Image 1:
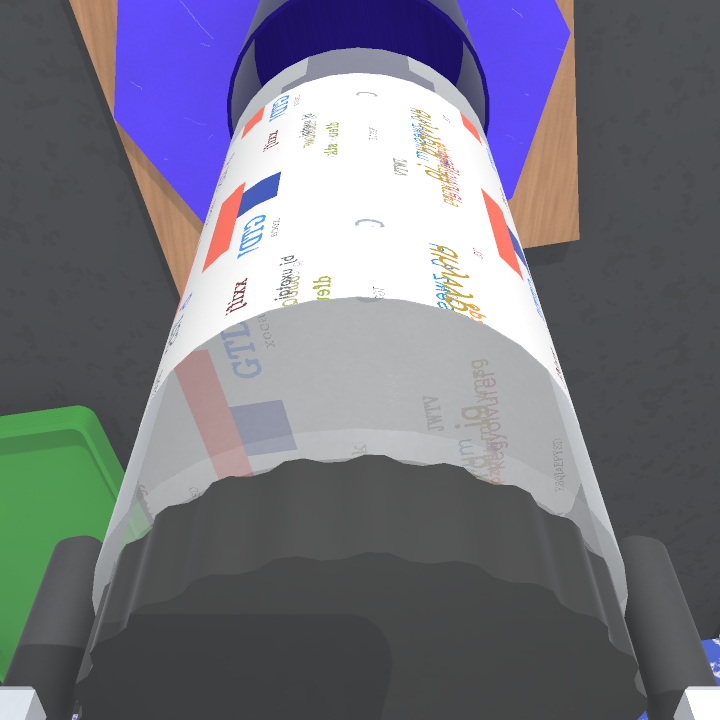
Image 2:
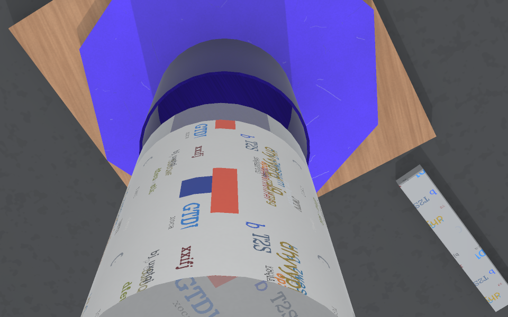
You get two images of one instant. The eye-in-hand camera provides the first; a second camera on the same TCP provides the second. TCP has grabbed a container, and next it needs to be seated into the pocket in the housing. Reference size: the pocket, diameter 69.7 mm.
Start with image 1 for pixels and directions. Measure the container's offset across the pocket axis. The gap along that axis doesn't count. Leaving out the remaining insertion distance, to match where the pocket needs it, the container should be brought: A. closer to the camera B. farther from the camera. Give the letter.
A
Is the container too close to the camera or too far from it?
Too far
